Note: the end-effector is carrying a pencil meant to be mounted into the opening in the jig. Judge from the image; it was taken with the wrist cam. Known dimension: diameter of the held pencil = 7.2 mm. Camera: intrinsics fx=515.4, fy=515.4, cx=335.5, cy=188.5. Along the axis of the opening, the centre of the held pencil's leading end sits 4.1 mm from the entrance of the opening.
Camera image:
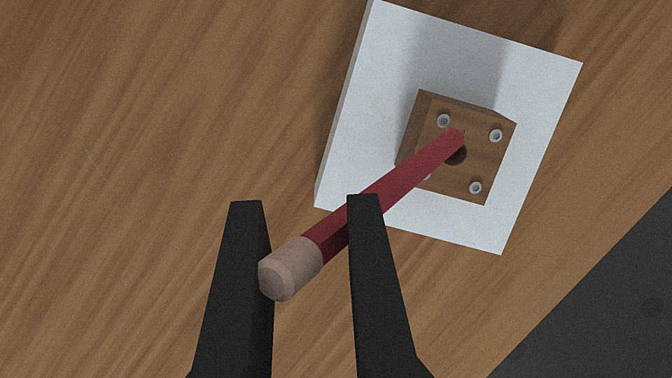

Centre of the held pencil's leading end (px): (463, 131)
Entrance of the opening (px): (453, 152)
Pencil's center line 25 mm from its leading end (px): (438, 150)
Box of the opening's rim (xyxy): [440, 139, 467, 165]
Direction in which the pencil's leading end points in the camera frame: [0.48, -0.31, 0.82]
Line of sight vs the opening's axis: 20.4°
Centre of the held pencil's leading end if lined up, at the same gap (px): (457, 155)
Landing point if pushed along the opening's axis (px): (460, 128)
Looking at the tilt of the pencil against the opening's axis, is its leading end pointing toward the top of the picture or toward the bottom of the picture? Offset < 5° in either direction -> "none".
none
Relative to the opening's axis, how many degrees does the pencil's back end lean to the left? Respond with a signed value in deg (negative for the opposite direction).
29.7
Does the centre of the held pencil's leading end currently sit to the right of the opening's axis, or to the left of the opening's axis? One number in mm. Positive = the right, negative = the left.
1.5
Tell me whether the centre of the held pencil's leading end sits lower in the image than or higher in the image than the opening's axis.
Higher
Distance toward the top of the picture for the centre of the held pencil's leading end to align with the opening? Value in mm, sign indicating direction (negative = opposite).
-8.1
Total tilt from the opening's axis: 29.8°
